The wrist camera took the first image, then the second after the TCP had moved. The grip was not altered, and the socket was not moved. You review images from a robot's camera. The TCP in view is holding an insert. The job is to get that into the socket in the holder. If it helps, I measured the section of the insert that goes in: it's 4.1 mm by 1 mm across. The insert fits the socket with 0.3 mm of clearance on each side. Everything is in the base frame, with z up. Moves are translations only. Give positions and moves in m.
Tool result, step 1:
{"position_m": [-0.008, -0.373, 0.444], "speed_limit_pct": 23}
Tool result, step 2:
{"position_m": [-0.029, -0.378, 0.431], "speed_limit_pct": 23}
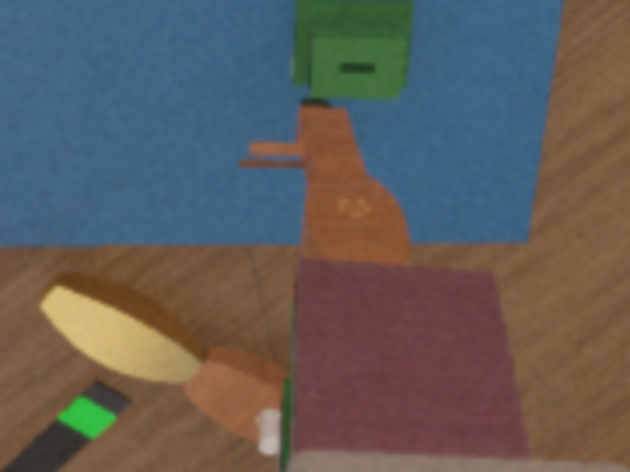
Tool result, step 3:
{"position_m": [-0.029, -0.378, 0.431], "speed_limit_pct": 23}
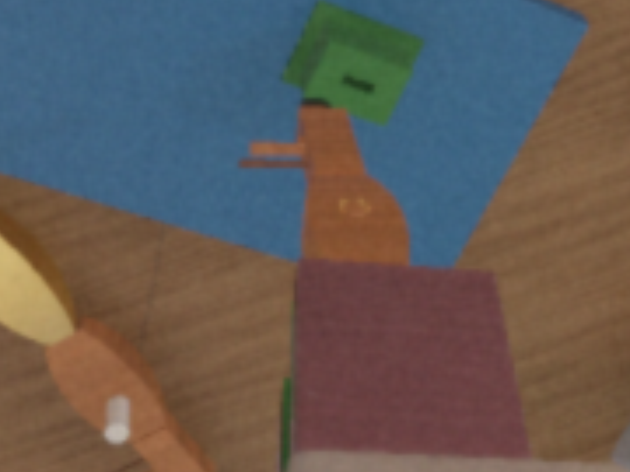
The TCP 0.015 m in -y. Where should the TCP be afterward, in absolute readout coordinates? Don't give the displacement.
[-0.029, -0.393, 0.431]
